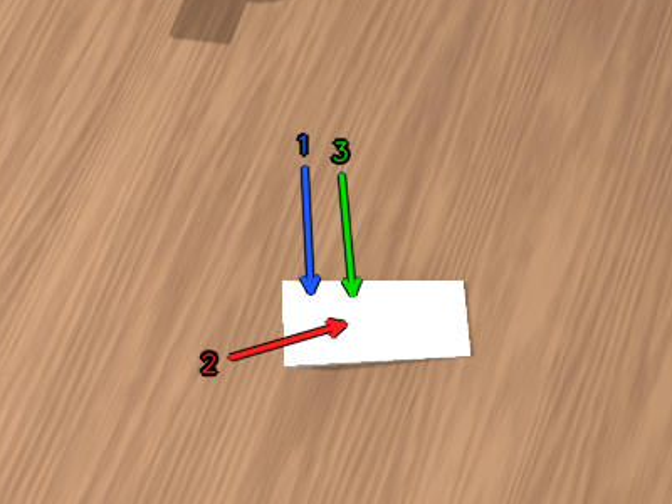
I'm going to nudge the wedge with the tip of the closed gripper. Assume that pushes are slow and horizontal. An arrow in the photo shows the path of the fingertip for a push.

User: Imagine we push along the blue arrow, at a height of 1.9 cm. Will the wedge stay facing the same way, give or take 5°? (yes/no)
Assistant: no
